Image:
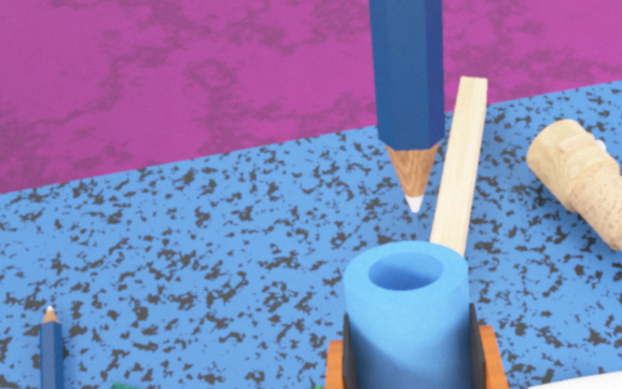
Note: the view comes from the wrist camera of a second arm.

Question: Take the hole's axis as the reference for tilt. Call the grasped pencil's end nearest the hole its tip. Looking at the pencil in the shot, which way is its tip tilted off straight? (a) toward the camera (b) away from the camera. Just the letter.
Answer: b
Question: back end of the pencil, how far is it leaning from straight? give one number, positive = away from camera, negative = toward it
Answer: -3.6°
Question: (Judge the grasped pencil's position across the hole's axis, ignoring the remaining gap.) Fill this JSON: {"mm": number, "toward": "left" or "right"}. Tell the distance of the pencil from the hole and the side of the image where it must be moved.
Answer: {"mm": 2, "toward": "left"}
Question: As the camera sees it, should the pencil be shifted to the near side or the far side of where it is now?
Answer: the near side
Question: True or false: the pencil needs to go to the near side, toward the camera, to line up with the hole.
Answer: True
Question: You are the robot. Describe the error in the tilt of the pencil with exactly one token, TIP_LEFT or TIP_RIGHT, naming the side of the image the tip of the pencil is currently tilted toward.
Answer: TIP_LEFT
